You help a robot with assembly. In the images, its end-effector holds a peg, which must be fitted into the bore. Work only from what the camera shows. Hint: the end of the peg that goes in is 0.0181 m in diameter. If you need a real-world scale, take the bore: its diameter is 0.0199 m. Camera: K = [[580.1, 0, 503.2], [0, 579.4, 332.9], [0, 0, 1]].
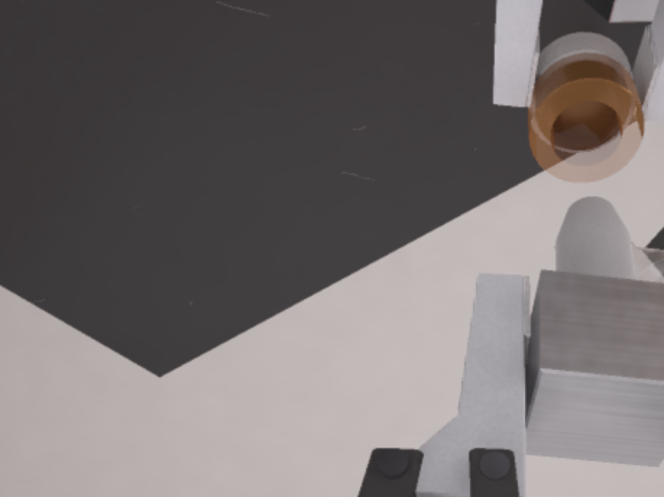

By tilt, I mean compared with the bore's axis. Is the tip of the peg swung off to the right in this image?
Yes.
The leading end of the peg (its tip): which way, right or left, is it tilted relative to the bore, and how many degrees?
Right, 2.1°
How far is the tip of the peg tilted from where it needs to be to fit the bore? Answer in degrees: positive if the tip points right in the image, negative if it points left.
+2.1°
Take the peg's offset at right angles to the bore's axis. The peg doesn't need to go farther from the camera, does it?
No, it doesn't.
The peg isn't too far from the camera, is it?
Yes, it is.
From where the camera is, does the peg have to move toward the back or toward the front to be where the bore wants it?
front
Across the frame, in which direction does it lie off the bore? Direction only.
left
